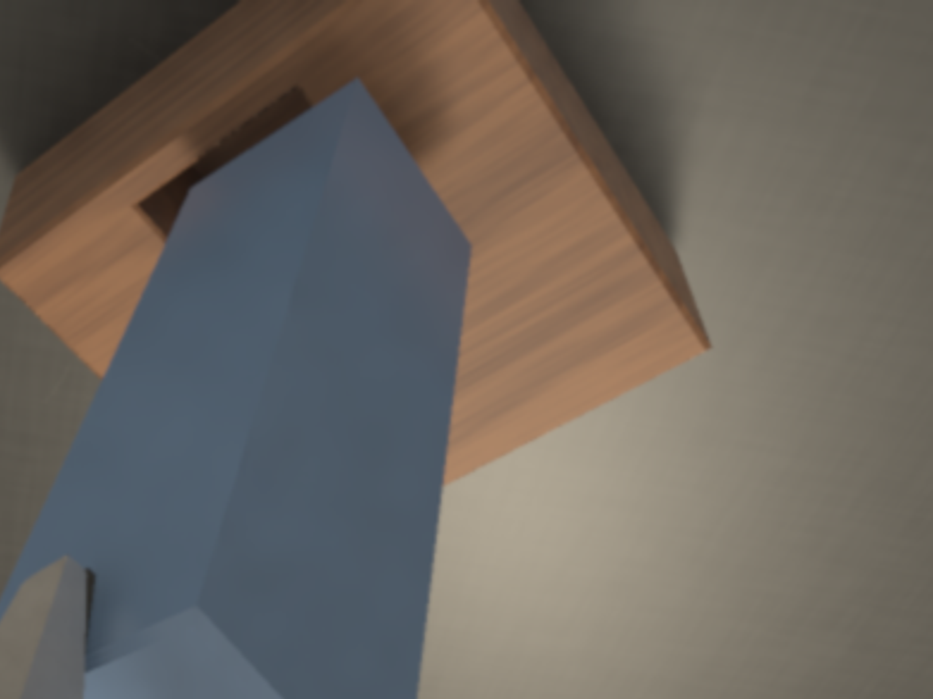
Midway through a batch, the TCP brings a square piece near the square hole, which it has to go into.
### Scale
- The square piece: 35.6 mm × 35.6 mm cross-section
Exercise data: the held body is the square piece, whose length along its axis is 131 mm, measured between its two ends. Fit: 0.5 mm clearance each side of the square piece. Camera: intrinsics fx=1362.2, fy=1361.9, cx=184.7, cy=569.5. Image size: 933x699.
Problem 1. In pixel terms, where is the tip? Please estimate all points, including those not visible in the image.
(331, 213)

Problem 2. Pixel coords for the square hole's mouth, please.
(275, 223)

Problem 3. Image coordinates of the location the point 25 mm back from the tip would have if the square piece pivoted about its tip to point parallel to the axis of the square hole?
(333, 291)

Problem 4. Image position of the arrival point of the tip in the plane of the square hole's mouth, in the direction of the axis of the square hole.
(330, 189)

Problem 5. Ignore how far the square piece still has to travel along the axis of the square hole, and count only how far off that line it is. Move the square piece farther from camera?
Yes

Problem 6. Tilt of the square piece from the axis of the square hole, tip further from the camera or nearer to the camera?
further

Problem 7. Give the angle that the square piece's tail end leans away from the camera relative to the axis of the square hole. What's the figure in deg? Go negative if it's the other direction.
-3

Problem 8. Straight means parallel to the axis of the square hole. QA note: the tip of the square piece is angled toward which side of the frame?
Right

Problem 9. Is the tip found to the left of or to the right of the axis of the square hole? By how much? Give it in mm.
right, 10 mm
